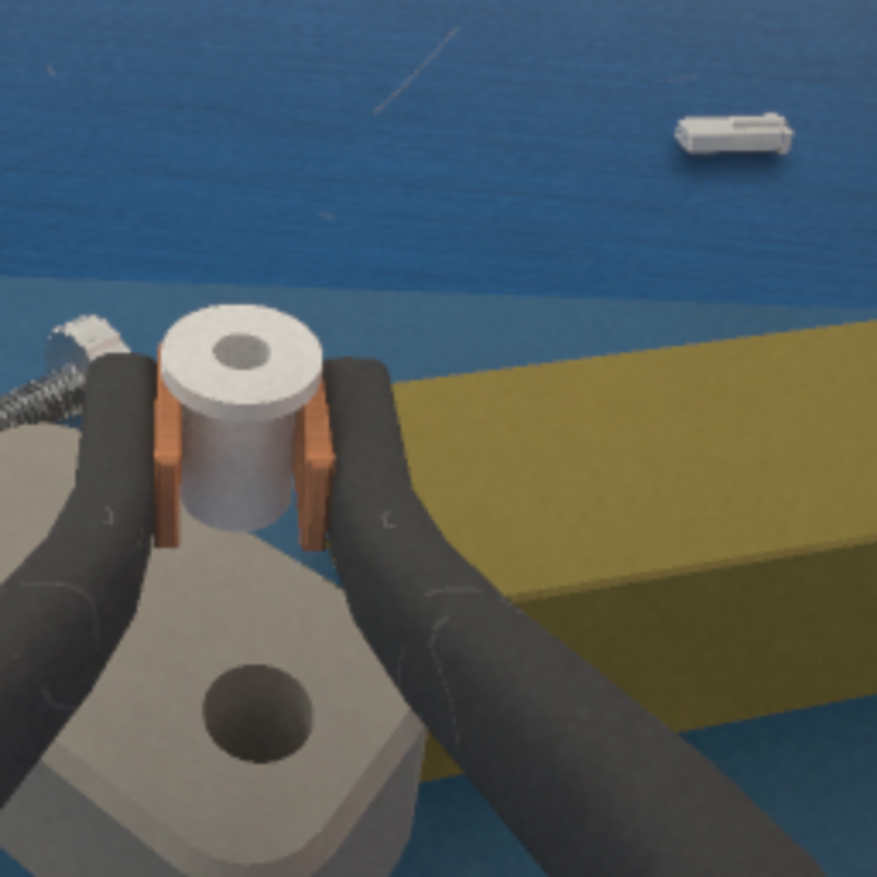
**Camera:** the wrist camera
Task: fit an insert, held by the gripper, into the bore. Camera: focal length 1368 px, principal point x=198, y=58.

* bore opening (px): x=258, y=712
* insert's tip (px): x=235, y=490
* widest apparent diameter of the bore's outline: 112 px
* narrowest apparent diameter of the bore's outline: 98 px
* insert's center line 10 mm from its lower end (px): x=239, y=409
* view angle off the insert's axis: 47 degrees
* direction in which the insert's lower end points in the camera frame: [-0.03, 0.90, 0.43]
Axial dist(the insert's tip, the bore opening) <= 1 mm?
no
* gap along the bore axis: 28.6 mm
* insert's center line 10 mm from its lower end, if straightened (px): x=239, y=412
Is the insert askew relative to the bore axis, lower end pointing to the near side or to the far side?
near side
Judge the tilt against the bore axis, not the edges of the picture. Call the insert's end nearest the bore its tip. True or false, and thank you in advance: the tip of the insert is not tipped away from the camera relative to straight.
True
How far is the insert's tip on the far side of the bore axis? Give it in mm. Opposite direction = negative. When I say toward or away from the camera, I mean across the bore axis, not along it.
2.6
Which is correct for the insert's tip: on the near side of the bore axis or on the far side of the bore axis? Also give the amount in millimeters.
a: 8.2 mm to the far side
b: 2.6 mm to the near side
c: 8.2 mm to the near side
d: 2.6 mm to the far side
d
